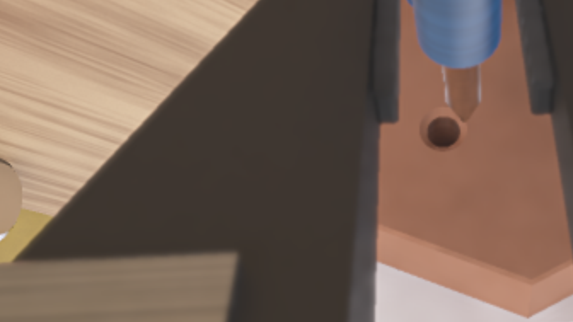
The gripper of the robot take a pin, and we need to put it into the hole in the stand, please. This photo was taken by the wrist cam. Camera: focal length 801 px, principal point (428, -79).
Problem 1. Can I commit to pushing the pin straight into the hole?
No. Shift the pin 4 mm left and 3 mm away from the camera. Then slide it straight in.
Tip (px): (464, 120)
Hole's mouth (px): (443, 128)
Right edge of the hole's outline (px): (459, 127)
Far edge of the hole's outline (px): (442, 113)
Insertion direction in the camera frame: [0.06, 0.64, 0.77]
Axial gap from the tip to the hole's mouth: 9 mm
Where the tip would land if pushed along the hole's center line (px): (466, 143)
